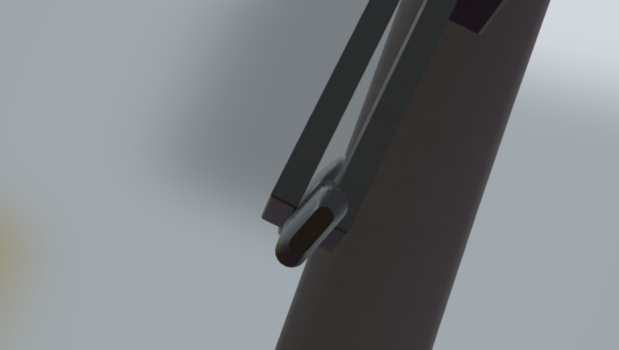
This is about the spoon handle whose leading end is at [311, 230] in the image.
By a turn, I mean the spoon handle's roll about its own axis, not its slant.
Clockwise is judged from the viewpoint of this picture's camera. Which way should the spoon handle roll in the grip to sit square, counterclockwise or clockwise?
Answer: Counterclockwise
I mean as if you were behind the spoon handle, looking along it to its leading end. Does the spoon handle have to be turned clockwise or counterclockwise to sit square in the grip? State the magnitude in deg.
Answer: Clockwise, 15°
